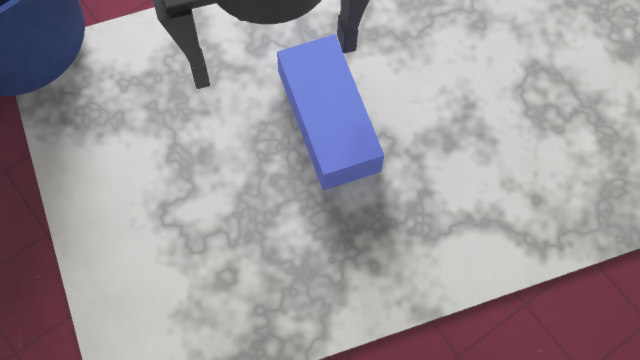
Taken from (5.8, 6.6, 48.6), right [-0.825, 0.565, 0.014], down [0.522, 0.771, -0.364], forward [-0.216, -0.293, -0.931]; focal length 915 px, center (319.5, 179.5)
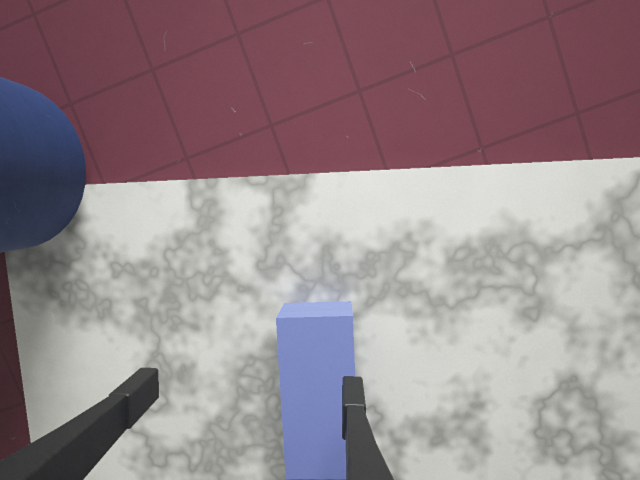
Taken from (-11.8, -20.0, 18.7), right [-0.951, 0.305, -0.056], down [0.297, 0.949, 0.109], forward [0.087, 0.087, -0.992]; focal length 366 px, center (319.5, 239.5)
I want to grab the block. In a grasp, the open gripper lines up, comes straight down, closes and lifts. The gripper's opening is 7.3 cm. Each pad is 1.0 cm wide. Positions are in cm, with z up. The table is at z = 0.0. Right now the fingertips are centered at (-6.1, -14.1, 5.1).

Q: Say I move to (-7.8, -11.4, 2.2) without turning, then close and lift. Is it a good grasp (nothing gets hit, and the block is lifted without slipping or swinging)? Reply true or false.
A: true

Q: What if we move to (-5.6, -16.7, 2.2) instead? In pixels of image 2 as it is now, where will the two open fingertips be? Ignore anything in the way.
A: (161, 304) and (314, 309)
